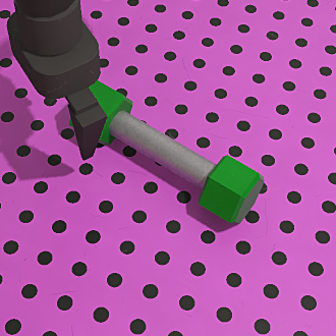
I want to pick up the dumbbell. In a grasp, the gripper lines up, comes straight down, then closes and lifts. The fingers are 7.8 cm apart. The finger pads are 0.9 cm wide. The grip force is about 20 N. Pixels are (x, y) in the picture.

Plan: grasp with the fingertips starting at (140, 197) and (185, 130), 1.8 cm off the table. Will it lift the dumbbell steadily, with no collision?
Yes.
